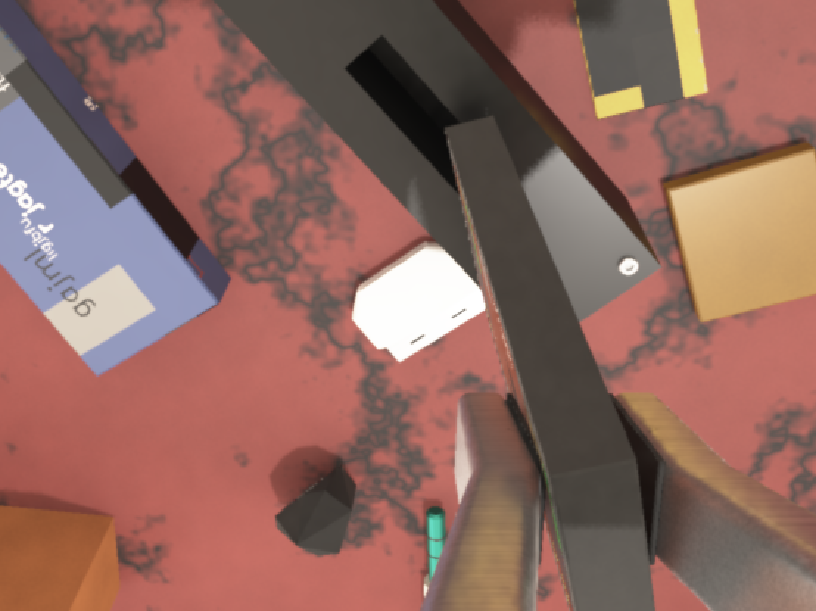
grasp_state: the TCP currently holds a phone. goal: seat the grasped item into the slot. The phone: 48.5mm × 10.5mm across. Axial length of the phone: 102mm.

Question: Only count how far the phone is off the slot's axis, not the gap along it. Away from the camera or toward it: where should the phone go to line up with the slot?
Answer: Toward it

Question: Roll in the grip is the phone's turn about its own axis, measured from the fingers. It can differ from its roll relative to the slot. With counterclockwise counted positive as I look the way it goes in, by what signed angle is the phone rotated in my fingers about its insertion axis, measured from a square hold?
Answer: 16°

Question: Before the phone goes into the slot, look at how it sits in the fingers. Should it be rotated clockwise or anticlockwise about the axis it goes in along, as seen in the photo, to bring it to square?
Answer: It should be rotated clockwise.

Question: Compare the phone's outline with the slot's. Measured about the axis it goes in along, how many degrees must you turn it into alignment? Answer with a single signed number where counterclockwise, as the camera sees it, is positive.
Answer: +28 degrees

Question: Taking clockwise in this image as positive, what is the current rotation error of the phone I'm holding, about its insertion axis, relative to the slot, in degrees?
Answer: +28°

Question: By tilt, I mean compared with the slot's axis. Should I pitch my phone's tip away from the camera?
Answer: Yes.

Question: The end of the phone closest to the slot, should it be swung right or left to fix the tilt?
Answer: It should be swung right.

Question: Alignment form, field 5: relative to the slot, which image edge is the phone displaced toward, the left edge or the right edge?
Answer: Right edge

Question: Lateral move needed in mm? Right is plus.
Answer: -11 mm

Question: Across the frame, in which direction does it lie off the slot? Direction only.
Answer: right
